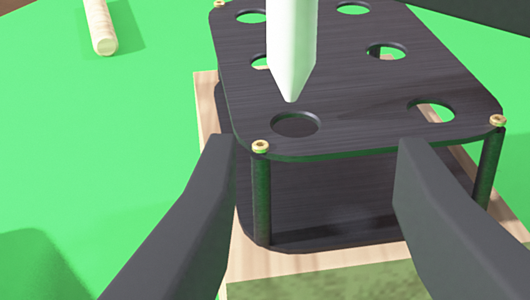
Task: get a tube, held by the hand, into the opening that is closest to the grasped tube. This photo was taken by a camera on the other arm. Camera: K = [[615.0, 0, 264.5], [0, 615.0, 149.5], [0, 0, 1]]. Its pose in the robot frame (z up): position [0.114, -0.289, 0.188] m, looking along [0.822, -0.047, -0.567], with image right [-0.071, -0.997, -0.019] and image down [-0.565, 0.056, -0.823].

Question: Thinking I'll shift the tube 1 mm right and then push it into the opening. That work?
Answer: Yes. It's already straight, so go ahead.
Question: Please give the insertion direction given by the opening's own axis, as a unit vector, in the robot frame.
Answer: [0.00, 0.00, -1.00]
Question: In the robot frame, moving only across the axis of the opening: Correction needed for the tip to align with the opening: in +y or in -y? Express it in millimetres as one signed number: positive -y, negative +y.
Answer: 1
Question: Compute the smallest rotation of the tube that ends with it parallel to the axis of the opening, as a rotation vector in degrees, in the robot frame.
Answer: [0, 0, 0]
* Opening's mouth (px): [295, 123]
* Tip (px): [290, 99]
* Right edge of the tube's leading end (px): [296, 99]
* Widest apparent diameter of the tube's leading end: 12 px
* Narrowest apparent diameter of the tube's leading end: 6 px
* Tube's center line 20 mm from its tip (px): [291, 27]
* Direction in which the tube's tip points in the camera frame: [0.01, 0.82, 0.57]
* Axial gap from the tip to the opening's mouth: 8 mm
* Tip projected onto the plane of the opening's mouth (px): [290, 124]
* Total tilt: 0°
